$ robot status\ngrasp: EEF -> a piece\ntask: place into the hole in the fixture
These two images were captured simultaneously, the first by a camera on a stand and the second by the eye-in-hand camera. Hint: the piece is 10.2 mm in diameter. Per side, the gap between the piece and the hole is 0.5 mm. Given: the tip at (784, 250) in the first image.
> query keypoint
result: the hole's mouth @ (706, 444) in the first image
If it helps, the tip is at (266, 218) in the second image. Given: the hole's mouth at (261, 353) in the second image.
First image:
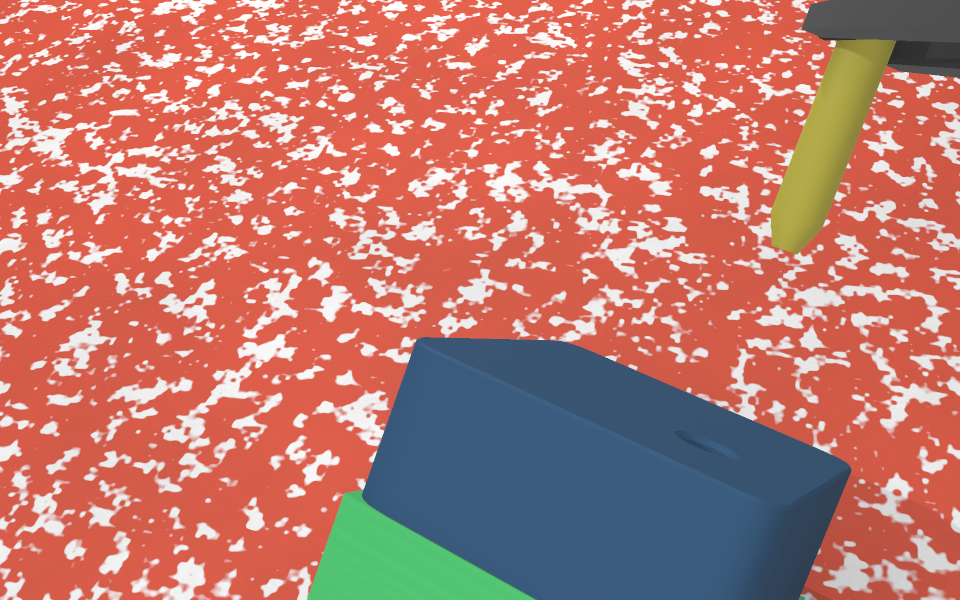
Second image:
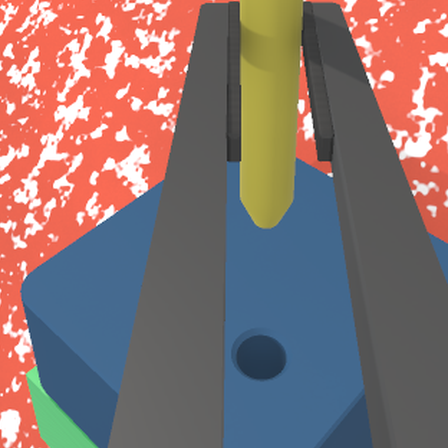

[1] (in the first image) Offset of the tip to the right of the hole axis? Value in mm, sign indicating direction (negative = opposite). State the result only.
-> +0.2
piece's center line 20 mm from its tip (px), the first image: (822, 152)
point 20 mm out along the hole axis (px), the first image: (743, 351)
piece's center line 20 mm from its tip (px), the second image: (268, 138)
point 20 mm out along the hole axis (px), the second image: (262, 293)
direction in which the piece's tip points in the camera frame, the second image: [0.00, 0.85, 0.53]
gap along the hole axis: 41.5 mm
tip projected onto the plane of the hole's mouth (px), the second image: (262, 353)
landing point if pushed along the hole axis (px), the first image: (707, 445)

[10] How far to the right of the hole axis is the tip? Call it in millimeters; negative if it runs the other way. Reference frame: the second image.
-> +0.3
